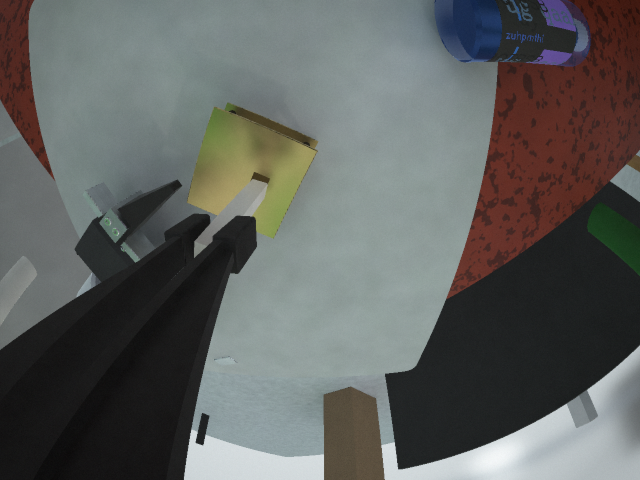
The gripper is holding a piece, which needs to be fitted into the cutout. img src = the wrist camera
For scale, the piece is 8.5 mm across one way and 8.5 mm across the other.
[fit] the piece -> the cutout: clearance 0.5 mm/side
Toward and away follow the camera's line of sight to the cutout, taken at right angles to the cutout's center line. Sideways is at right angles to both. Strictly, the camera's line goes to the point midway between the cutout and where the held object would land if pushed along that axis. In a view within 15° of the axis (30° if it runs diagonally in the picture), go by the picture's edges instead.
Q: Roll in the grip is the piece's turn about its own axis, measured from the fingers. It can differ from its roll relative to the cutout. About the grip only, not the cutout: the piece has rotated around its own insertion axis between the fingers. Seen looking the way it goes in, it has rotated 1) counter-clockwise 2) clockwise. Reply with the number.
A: 2
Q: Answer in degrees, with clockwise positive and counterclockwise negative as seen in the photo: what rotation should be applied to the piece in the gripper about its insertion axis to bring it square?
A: -15°
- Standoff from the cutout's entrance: 5.5 mm
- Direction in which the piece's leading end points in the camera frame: [0.06, -0.50, 0.86]
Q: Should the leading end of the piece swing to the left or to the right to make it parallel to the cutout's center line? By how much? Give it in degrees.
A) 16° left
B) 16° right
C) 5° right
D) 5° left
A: D
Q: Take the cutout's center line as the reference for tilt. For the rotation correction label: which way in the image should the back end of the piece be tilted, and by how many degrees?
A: Right, 5°
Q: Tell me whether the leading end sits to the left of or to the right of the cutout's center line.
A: Right
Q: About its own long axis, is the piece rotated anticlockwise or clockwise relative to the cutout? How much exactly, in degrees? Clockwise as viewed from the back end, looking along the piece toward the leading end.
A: 10° anticlockwise
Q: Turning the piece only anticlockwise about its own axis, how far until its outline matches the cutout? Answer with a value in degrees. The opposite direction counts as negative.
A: -10
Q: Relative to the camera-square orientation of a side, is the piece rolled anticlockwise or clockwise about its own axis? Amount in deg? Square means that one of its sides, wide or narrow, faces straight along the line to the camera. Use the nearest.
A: 26° anticlockwise
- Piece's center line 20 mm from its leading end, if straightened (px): (249,206)
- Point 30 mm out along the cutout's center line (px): (244,208)
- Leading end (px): (258,188)
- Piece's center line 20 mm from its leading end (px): (246,203)
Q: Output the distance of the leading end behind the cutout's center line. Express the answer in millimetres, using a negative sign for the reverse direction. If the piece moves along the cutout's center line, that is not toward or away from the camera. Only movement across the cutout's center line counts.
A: +0.5
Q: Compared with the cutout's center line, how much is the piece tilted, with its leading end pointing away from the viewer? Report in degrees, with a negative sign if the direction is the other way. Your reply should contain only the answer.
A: +1
